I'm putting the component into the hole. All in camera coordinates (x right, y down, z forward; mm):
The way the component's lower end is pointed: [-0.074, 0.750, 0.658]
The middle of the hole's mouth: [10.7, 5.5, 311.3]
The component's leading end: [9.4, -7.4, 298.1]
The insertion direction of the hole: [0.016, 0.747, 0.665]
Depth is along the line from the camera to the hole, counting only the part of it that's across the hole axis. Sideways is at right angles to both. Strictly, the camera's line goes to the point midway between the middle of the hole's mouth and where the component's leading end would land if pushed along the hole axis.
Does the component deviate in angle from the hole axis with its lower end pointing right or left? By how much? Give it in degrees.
5° left
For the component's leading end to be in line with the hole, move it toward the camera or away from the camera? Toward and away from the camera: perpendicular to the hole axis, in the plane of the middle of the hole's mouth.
away
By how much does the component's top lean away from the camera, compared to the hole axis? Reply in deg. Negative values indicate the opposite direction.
1
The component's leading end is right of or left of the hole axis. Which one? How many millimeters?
0.9 mm left
